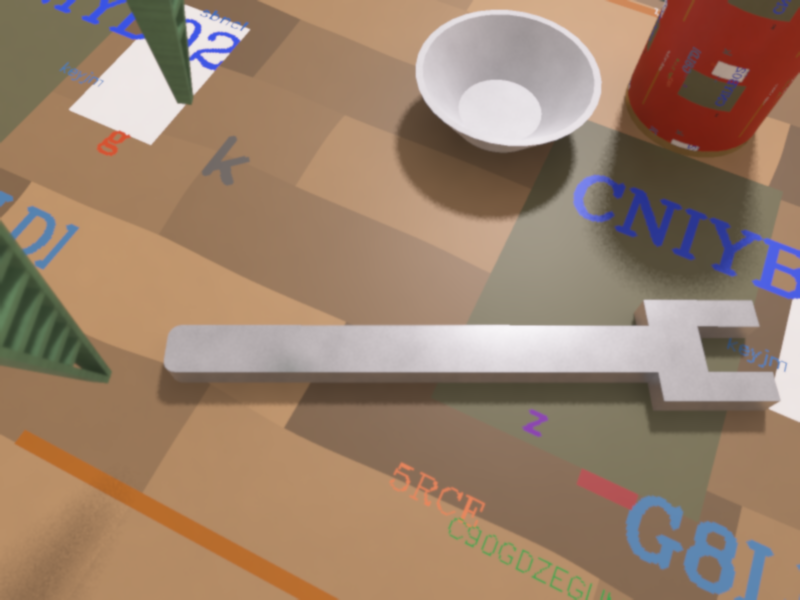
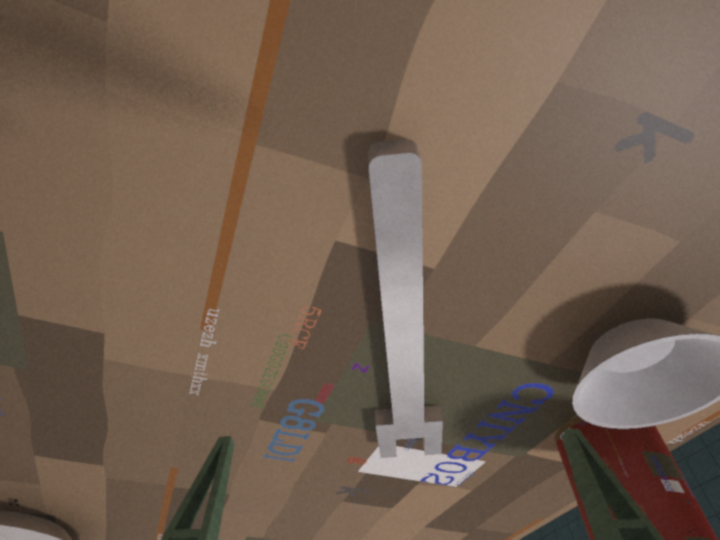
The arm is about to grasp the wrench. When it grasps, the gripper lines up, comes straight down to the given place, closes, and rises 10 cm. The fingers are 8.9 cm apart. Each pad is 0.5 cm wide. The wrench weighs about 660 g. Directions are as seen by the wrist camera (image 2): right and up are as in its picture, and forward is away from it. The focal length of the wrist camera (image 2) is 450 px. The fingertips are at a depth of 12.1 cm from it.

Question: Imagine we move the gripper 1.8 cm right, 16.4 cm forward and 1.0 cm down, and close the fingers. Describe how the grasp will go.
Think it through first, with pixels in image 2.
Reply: Open fingertips: [335, 358] and [475, 355]
Their height above the table: 0.5 cm
Way in: clear.
The fingers overlap it by 0.8 cm from their tips.
Width at the pads: 2.1 cm
Once gripped, the pads press on it about 5° from head-on.
Weight: about 660 g
Center of mass: [404, 357], 0.2 cm horizontally from the middle of where it's gripped
The pads can hold that.
Answer: It's held firmly, and lifts cleanly.
